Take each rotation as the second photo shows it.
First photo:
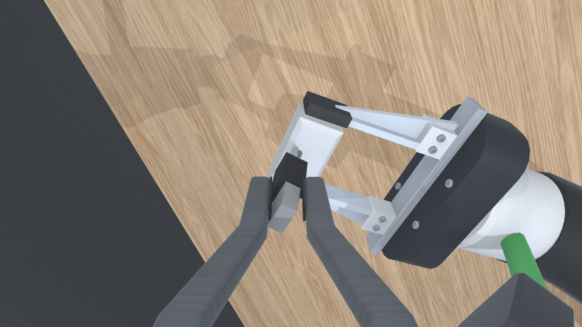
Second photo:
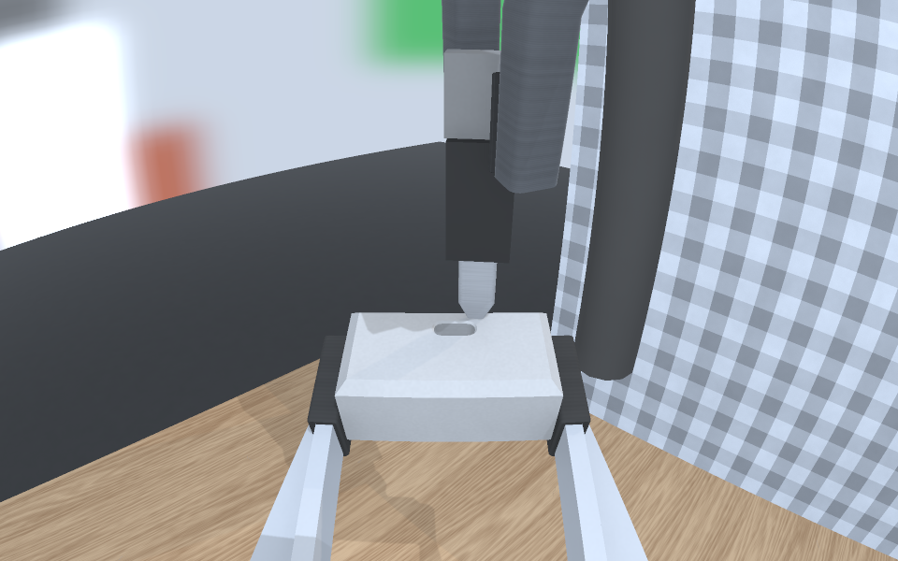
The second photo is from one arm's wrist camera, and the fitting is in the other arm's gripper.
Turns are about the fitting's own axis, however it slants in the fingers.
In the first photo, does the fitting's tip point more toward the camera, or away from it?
away
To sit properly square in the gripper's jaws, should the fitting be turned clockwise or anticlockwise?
anticlockwise
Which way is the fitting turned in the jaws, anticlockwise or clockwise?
clockwise
